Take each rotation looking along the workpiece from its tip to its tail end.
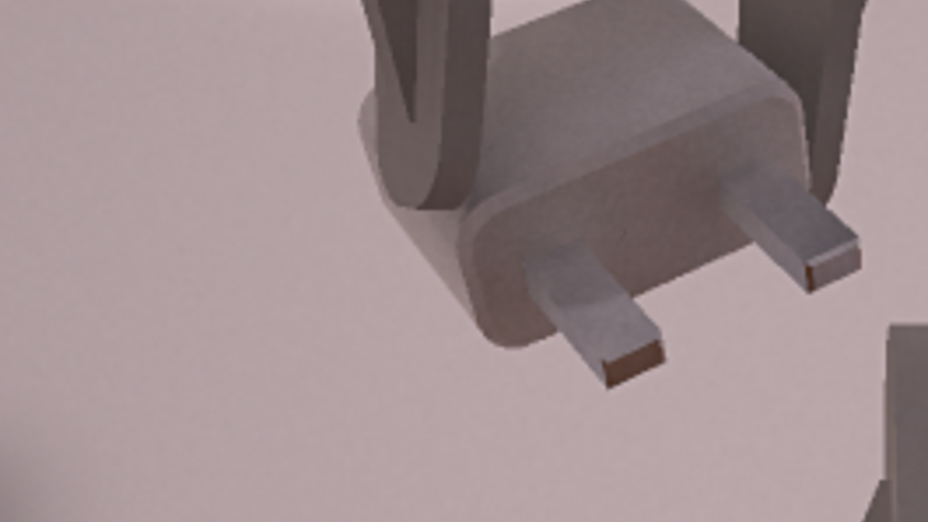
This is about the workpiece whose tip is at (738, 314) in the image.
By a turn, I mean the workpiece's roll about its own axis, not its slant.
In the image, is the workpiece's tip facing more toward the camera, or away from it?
toward
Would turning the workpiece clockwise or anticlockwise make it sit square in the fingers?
clockwise
